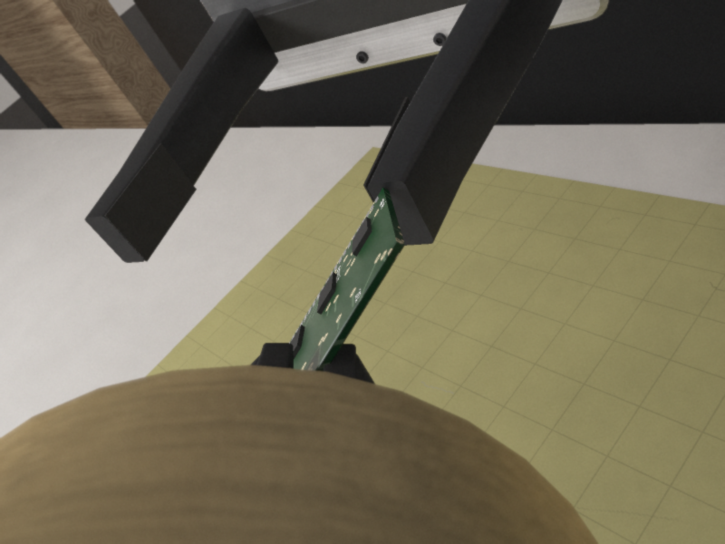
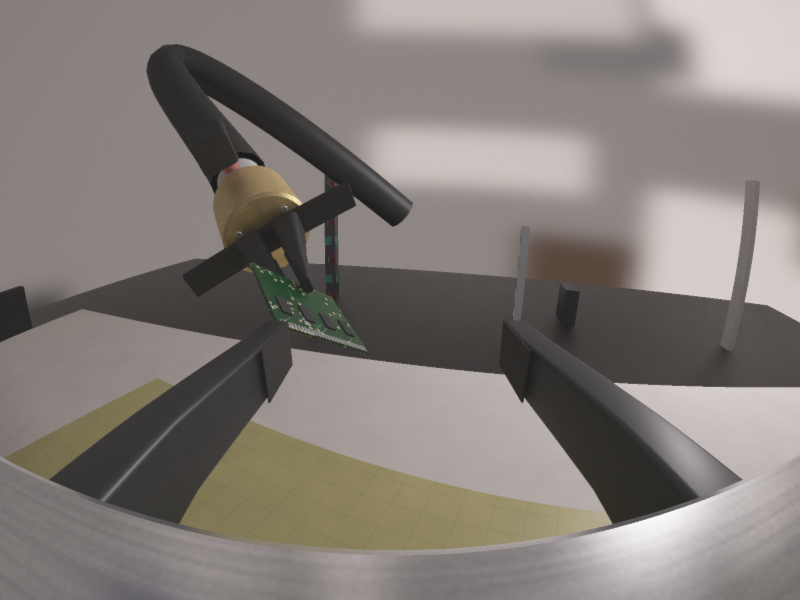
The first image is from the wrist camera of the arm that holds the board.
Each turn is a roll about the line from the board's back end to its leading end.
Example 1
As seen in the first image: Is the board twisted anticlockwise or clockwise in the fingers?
Clockwise
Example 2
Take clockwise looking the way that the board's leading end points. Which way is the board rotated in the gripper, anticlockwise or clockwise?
Clockwise
